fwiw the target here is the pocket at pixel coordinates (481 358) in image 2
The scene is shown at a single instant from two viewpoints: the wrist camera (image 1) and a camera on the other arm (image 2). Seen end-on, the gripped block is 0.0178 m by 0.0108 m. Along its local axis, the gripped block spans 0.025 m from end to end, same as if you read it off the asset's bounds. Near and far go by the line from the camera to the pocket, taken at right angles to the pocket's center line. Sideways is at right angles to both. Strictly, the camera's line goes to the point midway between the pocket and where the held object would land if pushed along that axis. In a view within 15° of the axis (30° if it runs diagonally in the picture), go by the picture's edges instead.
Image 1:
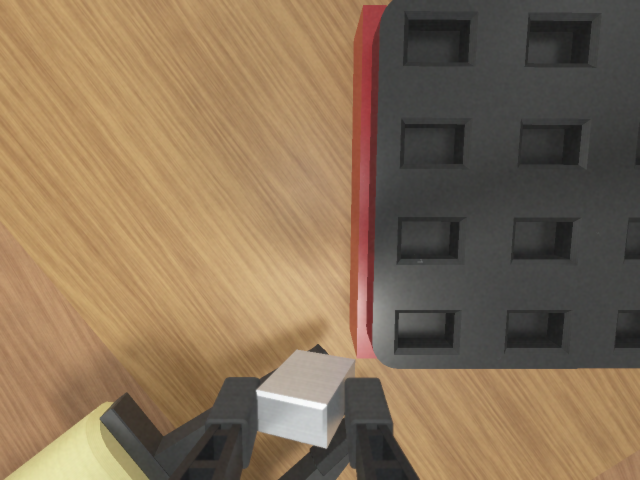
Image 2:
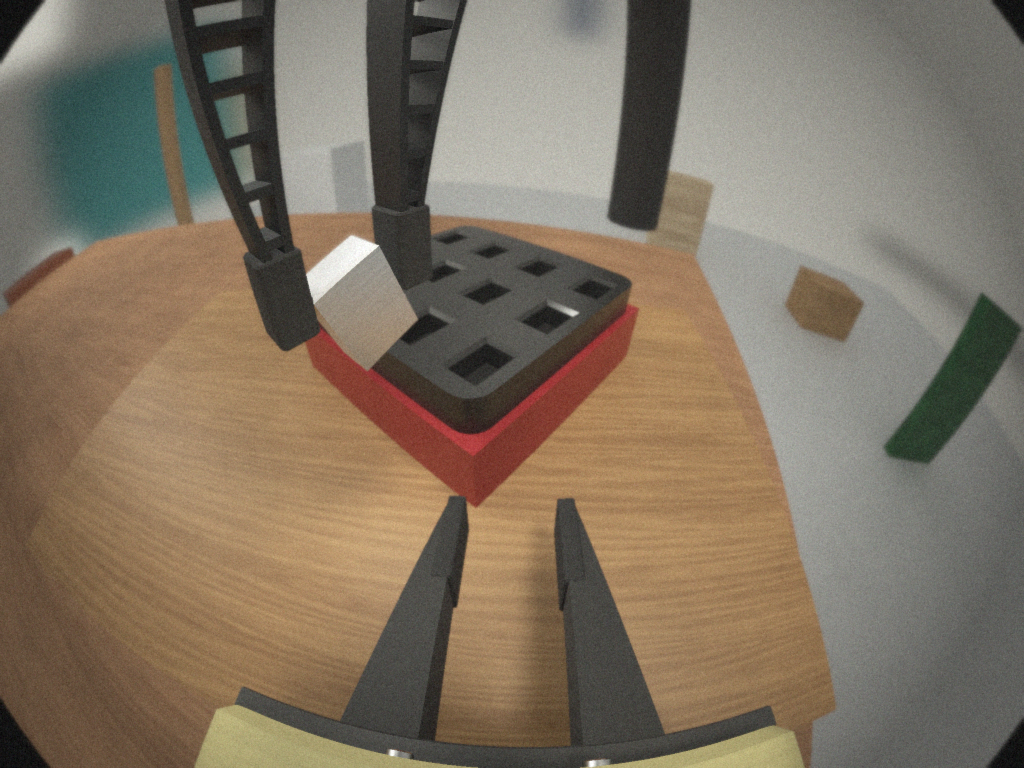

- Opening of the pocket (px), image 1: (427, 332)
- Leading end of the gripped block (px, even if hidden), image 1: (326, 370)
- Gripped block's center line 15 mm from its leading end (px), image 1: (306, 397)
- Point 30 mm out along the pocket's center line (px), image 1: (457, 371)
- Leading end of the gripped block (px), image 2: (381, 337)
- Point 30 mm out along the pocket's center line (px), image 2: (482, 281)
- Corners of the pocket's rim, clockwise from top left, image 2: (447, 364), (486, 339), (514, 353), (475, 381)
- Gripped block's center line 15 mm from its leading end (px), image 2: (354, 297)
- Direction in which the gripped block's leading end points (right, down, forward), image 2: [0.15, 0.52, 0.84]
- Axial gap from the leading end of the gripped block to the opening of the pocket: 28.6 mm
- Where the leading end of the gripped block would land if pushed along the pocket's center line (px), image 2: (398, 417)
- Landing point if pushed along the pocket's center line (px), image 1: (323, 333)
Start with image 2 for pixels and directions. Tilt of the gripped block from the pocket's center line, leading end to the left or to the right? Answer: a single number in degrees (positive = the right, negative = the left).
+15
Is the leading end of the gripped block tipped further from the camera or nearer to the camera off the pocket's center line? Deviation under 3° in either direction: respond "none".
Further
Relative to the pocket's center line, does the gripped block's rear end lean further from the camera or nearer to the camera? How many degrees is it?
15° nearer
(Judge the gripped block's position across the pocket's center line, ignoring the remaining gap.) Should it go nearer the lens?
No
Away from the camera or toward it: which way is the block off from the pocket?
toward
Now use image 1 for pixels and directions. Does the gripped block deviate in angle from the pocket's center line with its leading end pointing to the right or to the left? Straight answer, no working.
Right
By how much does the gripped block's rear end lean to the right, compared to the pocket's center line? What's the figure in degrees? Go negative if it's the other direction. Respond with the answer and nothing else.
-20
